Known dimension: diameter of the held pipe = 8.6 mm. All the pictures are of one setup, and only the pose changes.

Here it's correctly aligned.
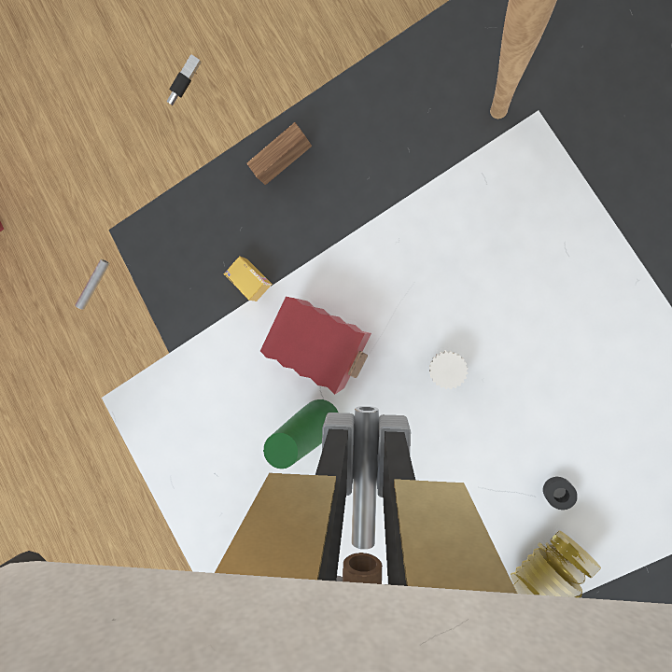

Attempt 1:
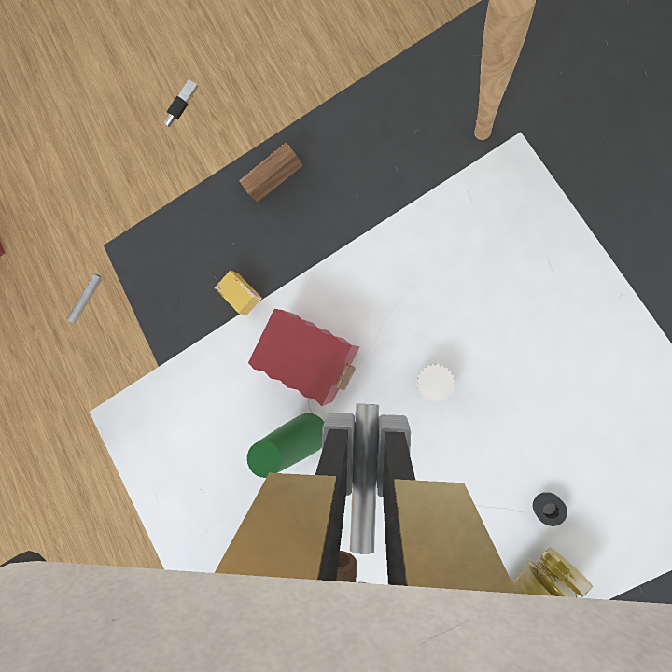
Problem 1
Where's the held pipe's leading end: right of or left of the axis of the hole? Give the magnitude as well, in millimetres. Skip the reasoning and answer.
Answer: Right, 8.8 mm
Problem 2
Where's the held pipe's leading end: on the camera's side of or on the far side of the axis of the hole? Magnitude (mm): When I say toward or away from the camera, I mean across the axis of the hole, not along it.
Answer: Camera's side, 6.1 mm
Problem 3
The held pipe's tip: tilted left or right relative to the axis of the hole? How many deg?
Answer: Left, 1°
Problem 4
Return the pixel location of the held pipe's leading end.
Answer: (362, 550)
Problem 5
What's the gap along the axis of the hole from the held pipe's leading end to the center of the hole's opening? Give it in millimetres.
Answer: 6.9 mm

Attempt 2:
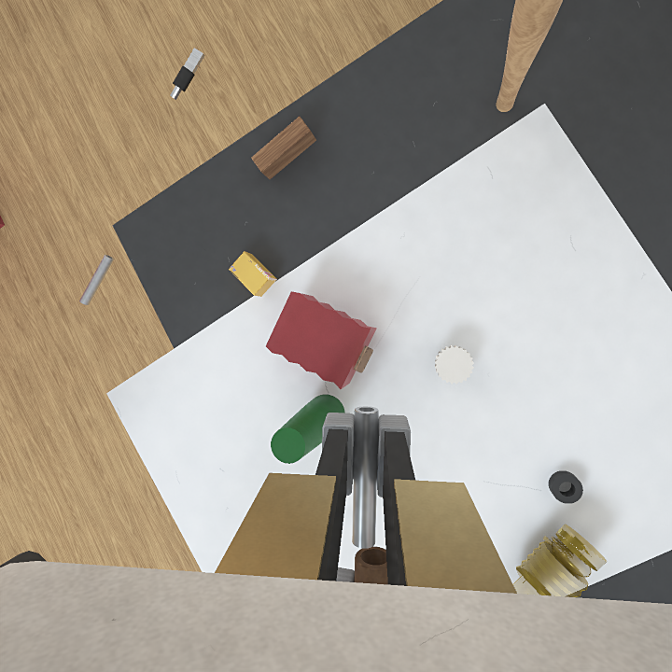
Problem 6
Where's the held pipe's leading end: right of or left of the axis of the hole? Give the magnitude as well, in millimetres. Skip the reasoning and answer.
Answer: Left, 4.1 mm
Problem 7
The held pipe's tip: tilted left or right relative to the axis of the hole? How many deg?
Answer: 0°
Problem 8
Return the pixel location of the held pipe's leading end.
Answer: (363, 541)
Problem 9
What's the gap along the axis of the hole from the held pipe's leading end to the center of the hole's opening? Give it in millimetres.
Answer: 5.8 mm

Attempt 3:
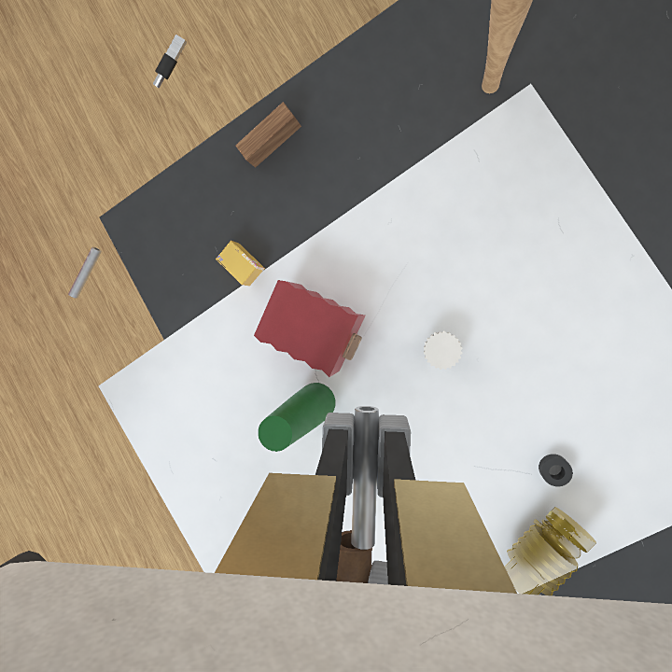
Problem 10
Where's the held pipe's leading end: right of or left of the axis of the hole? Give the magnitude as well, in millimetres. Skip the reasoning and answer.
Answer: Right, 3.9 mm
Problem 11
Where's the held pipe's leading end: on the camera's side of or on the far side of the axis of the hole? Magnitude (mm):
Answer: Camera's side, 1.8 mm
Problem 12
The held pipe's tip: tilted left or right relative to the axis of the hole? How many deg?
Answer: Left, 1°
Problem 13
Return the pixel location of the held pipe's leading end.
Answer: (363, 542)
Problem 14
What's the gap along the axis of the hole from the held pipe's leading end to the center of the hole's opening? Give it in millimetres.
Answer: 0.3 mm

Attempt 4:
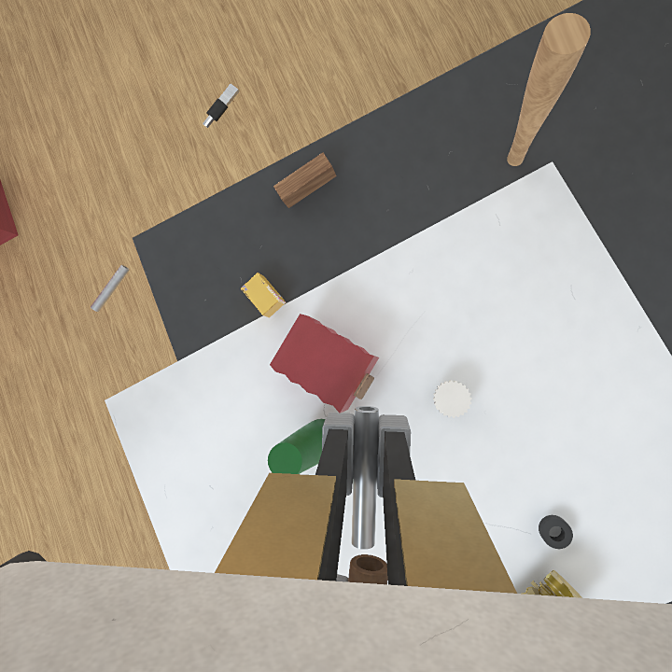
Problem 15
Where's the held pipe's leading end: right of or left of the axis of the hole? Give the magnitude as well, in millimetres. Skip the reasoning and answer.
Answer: Left, 3.2 mm
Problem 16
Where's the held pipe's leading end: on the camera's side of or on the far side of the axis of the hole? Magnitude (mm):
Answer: Camera's side, 3.3 mm
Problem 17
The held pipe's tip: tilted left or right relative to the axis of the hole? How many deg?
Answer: Right, 4°
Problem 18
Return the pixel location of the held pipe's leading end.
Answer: (363, 542)
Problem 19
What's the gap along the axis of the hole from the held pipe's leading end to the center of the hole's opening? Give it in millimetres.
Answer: 8.9 mm

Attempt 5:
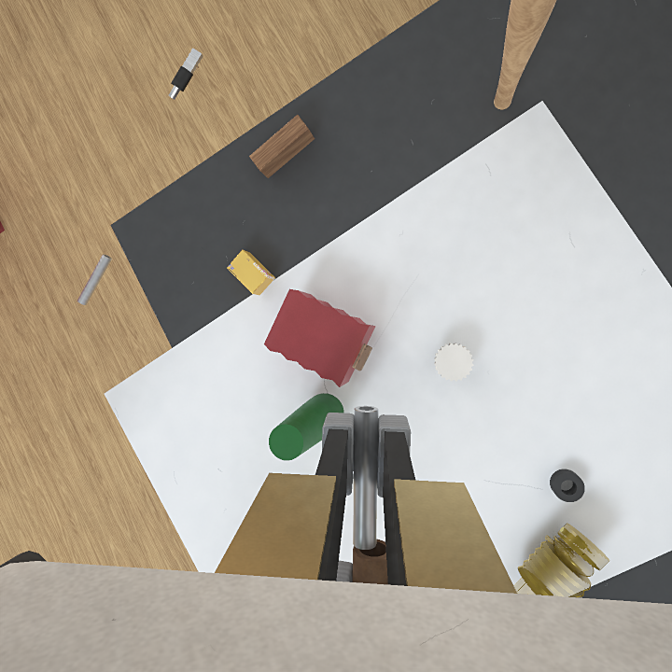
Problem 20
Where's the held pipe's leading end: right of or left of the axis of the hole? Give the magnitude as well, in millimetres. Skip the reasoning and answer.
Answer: Left, 3.1 mm
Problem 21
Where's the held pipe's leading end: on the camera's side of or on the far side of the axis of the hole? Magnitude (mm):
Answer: Far side, 1.3 mm
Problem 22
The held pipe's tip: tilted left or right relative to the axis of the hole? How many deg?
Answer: 0°
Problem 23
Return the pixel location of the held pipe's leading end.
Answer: (364, 543)
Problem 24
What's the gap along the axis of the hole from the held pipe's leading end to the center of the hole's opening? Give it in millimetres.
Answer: 1.1 mm
